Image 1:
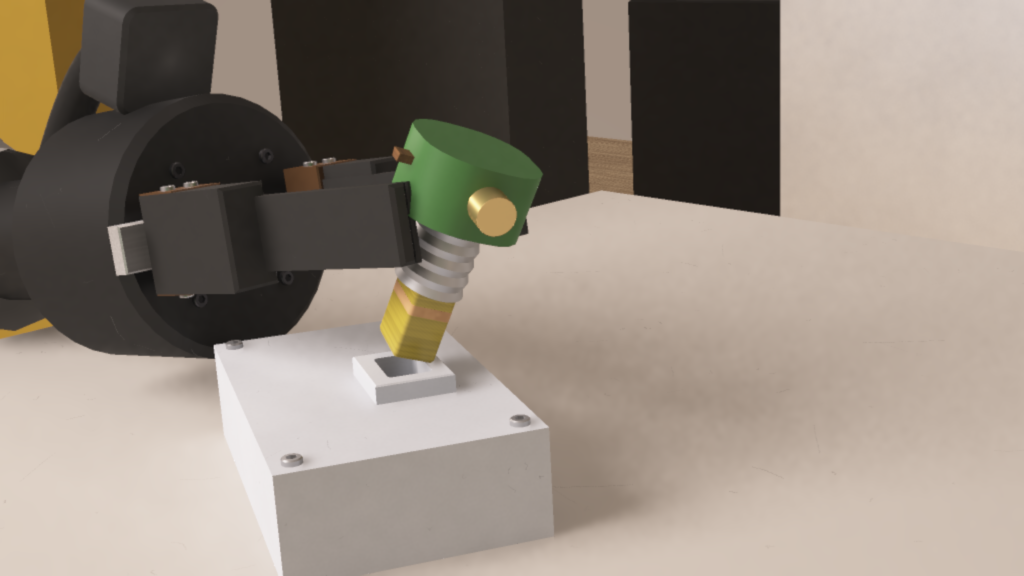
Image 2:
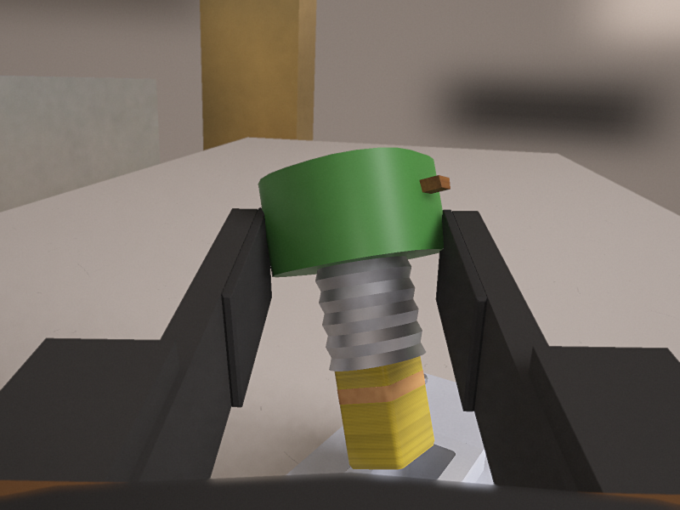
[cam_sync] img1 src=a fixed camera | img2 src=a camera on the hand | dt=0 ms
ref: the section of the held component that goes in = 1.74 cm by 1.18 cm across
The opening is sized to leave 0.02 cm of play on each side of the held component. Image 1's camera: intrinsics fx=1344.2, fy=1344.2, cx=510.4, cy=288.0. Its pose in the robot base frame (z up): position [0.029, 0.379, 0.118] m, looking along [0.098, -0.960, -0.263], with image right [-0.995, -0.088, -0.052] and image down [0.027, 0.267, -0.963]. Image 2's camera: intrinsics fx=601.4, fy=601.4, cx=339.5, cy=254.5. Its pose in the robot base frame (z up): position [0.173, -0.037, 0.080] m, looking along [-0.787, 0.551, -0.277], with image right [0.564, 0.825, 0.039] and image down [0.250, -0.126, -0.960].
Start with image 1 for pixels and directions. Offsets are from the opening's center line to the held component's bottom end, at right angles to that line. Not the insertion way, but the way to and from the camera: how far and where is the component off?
5 mm too far from the camera
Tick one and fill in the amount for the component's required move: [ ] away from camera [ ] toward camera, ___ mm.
Toward camera, 5 mm
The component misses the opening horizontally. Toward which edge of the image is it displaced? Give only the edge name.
right
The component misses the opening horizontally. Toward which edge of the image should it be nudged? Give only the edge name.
left
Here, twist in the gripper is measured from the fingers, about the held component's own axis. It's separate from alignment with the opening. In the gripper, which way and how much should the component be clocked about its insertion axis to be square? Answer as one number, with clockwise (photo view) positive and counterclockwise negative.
-30°
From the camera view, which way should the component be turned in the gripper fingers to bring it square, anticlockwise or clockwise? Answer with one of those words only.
anticlockwise
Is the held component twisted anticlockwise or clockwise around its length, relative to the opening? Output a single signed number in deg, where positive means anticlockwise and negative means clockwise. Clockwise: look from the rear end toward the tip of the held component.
2
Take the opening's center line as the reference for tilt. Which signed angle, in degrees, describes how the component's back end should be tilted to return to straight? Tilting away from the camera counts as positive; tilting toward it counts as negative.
+7°
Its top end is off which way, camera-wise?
Toward the camera.
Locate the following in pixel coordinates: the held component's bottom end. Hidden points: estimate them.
(405, 345)
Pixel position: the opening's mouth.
(402, 364)
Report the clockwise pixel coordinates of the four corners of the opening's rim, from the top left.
(372, 358), (415, 352), (433, 370), (388, 378)
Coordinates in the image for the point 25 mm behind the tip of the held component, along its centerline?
(435, 263)
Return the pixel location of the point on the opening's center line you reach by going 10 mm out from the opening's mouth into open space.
(399, 329)
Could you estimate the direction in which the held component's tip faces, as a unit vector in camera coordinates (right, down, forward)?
[-0.34, 0.89, 0.31]
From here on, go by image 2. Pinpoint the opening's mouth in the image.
(414, 463)
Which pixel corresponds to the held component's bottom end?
(394, 456)
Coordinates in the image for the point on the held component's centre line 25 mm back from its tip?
(373, 333)
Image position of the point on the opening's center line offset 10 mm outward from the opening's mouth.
(418, 420)
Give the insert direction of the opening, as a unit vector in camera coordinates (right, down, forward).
[-0.04, 0.96, 0.28]
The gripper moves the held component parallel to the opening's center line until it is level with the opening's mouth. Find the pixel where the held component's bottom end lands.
(392, 471)
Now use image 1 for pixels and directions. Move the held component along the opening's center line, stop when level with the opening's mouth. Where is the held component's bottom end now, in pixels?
(406, 358)
